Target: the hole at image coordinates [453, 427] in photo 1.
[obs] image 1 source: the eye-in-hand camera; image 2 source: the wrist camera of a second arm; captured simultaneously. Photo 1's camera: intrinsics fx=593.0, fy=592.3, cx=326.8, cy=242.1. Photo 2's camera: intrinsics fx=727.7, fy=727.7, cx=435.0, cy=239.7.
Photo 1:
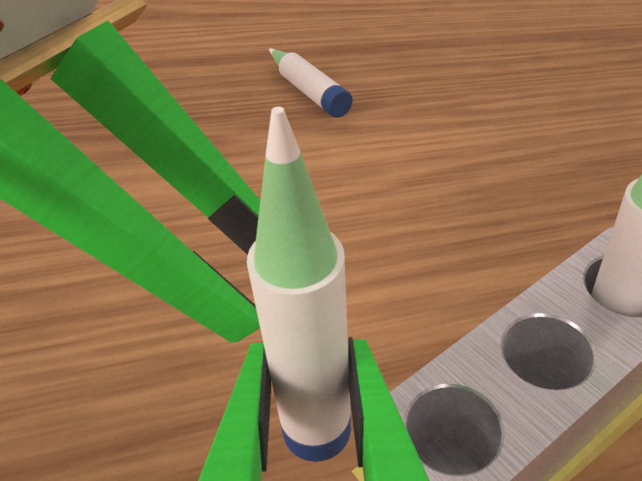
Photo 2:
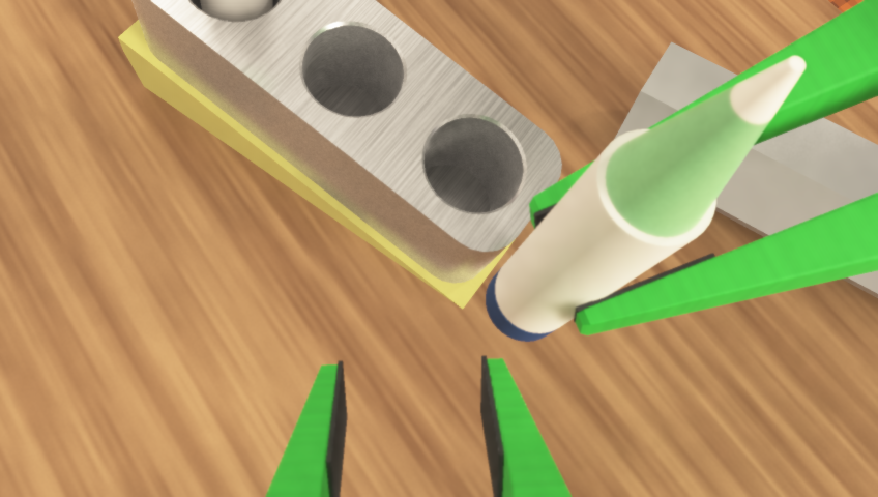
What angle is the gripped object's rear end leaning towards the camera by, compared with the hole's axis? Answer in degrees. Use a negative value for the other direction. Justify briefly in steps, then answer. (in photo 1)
Leading end at x=317, y=430
50 mm back along its center line: x=303, y=319
If it were straight, that would be at x=290, y=320
The difference has a component of 0.1 px towards the camera
At about 3.73 px/mm, that's 0.1 / 3.73 = 0.0 mm
Its rear end leans asin(0.0 / 50) = 0° that way
Answer: 0
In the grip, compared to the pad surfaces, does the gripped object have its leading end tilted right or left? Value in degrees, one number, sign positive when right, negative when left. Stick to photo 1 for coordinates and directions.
3
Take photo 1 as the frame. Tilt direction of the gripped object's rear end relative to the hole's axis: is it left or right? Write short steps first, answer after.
Leading end at x=317, y=430
50 mm back along its center line: x=303, y=319
If it were straight, that would be at x=290, y=320
The difference has a component of 13.4 px right
At about 4.61 px/mm, that's 13.4 / 4.61 = 2.9 mm
Its rear end leans asin(2.9 / 50) = 3° that way, so its leading end points left
Answer: right
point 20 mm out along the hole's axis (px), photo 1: x=456, y=389
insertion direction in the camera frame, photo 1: [0.10, 0.70, 0.71]
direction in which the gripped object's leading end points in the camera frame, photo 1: [0.05, 0.70, 0.71]
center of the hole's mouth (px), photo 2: x=475, y=163
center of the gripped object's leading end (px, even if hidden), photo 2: x=522, y=303
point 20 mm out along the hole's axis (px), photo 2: x=496, y=129
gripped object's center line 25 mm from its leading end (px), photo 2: x=557, y=273
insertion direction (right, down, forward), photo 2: [-0.19, 0.27, 0.94]
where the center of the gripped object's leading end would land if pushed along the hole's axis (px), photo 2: x=520, y=304
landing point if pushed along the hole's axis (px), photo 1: x=317, y=433
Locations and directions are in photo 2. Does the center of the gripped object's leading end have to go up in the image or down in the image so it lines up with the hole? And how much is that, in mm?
35.7 mm up
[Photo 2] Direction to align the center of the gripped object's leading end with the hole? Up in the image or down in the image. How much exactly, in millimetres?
35.7 mm up
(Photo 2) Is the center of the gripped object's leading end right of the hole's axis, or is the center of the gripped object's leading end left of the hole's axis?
right
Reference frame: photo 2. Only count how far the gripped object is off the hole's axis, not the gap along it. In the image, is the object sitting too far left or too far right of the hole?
Right
